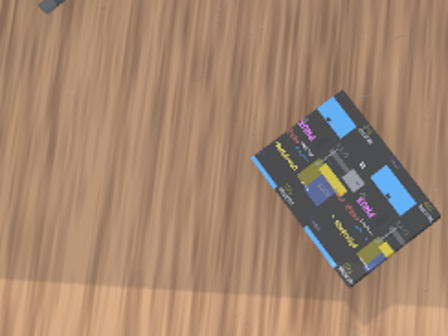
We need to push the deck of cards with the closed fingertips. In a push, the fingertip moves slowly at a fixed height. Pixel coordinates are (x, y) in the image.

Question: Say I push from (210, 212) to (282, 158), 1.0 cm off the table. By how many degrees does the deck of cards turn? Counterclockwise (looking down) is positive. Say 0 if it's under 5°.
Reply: -14
